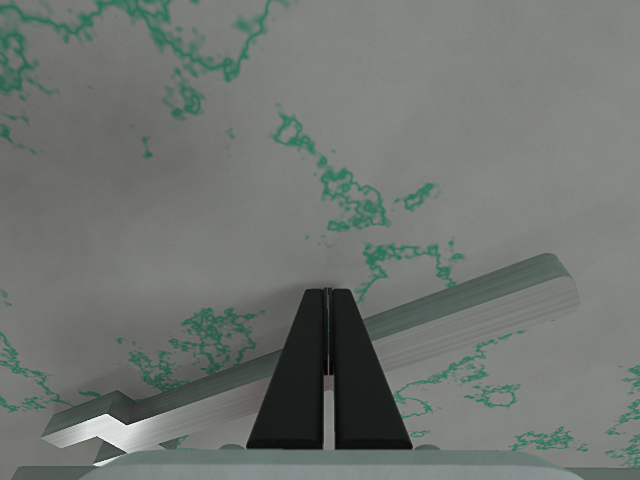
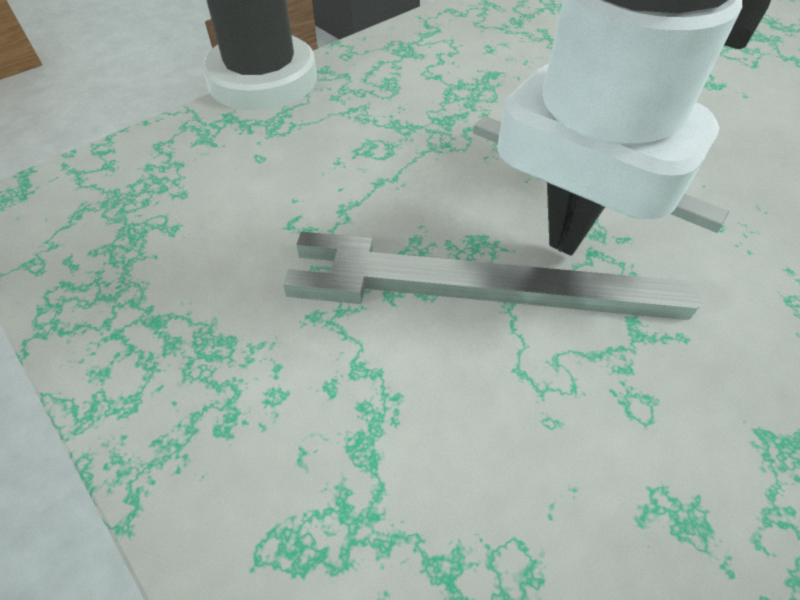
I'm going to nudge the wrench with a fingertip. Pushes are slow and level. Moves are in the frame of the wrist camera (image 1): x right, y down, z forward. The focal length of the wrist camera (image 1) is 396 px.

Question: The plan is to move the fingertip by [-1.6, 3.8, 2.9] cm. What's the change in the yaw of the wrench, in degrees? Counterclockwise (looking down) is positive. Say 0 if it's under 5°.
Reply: -10

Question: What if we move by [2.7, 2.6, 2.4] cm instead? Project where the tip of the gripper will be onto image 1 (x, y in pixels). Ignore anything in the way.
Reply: [396, 352]
